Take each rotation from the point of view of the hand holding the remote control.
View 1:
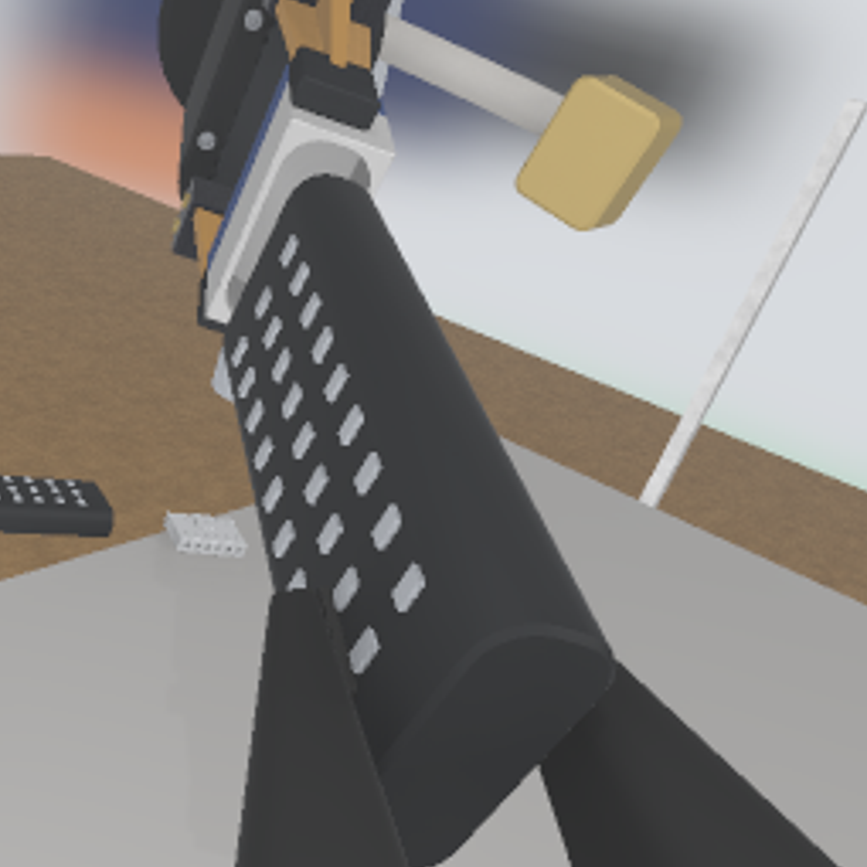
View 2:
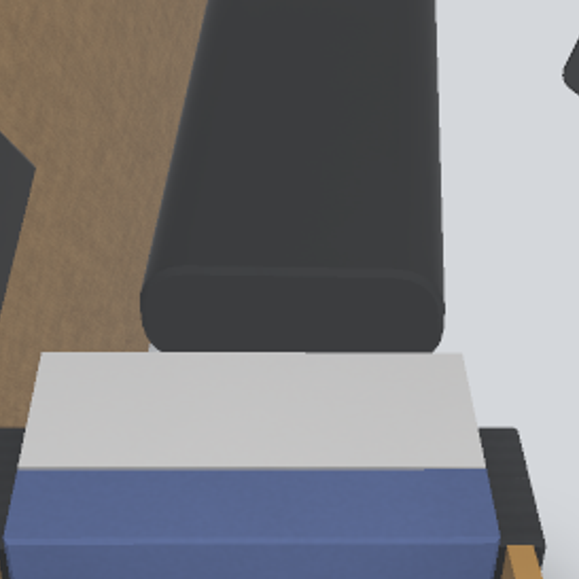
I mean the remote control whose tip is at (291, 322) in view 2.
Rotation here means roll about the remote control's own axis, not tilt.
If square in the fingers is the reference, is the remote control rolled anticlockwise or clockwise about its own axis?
clockwise
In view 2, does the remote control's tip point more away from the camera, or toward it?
toward
